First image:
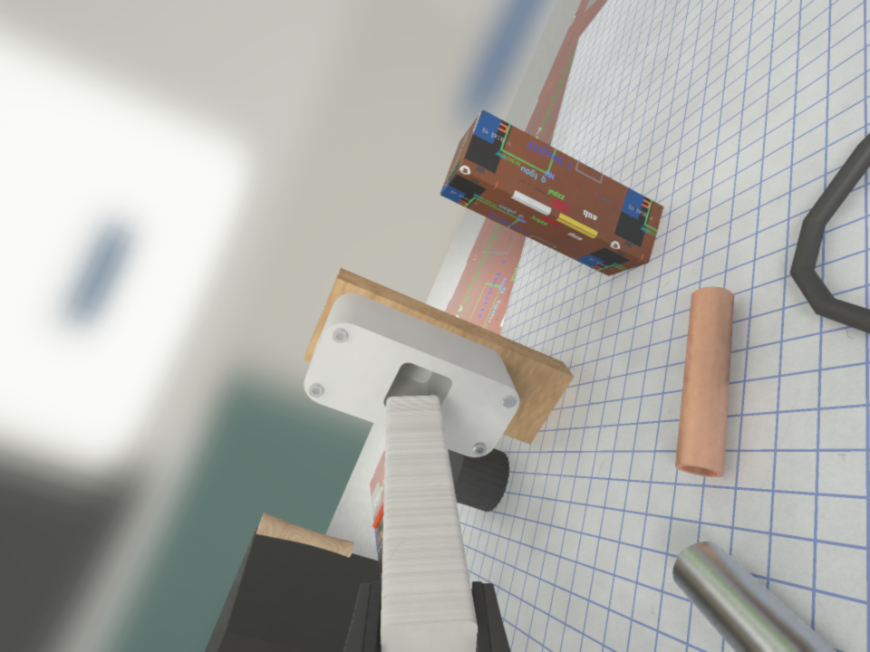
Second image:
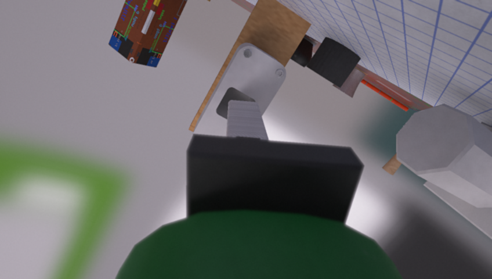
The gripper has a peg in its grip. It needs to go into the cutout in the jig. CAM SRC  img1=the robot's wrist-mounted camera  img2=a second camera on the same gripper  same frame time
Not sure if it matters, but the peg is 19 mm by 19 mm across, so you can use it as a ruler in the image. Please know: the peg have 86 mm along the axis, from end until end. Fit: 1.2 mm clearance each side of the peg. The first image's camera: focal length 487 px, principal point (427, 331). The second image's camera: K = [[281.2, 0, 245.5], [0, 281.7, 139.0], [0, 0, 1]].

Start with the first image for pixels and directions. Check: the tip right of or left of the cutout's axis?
left
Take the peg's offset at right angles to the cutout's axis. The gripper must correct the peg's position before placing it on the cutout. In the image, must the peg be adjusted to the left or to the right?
To the right
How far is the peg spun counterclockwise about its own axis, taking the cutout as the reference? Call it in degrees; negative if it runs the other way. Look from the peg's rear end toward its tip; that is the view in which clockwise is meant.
+25
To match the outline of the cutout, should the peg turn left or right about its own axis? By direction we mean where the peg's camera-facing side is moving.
right
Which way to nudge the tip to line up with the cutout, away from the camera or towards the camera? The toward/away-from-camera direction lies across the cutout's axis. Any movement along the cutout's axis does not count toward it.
towards
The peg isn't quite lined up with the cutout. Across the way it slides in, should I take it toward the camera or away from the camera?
toward
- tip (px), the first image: (413, 418)
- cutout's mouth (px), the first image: (417, 393)
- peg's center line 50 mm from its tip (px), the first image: (420, 521)
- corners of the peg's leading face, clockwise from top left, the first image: (386, 396), (439, 395), (438, 439), (387, 441)
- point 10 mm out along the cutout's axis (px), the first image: (419, 407)
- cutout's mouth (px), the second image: (235, 107)
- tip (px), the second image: (242, 115)
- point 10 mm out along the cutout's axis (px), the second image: (235, 111)
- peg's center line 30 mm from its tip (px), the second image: (243, 131)
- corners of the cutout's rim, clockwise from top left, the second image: (229, 85), (257, 101), (241, 127), (214, 112)
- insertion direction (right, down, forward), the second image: [-0.04, -0.38, 0.92]
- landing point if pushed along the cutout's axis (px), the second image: (241, 110)
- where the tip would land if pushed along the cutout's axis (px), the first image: (412, 403)
